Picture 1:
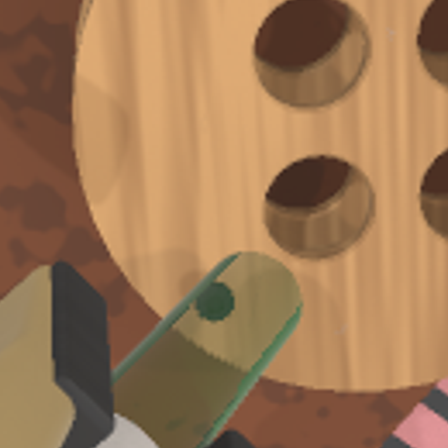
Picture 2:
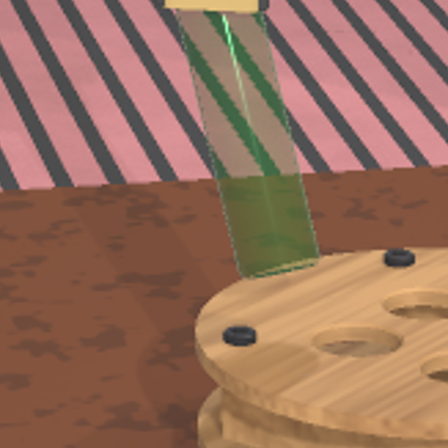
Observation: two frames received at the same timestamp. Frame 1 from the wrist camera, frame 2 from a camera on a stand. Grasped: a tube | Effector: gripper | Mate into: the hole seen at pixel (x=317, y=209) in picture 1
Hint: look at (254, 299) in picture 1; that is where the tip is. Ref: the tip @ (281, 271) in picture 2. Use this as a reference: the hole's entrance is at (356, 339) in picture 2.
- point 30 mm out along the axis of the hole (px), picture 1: (344, 288)
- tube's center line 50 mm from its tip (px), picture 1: (143, 427)
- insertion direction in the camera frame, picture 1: [-0.03, -0.51, 0.86]
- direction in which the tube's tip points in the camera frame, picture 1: [0.32, -0.42, 0.85]
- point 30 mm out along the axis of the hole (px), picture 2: (356, 187)
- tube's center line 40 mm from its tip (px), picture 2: (229, 57)
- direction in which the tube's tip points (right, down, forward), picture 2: [0.19, 0.96, 0.21]
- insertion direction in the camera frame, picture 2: [-0.08, 0.89, 0.45]
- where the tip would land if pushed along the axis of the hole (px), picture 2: (282, 338)
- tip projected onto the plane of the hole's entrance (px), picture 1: (247, 264)

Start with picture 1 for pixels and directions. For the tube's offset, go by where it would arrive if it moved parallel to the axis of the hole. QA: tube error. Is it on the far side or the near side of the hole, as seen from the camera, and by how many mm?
Far side, 5.4 mm

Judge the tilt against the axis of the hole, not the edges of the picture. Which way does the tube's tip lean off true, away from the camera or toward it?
Away

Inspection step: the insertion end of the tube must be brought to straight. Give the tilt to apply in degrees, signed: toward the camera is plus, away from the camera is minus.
10.5°

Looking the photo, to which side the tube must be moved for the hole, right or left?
Right

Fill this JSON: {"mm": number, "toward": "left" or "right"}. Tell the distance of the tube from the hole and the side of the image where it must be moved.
{"mm": 12.7, "toward": "right"}

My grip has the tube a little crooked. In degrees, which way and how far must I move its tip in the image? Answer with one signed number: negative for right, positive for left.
18.4°

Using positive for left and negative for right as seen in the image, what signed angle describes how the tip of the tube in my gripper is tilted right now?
-18.4°

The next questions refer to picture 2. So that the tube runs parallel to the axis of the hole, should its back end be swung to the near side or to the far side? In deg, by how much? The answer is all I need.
near side, 16.9 degrees

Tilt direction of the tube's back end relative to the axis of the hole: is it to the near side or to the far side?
far side
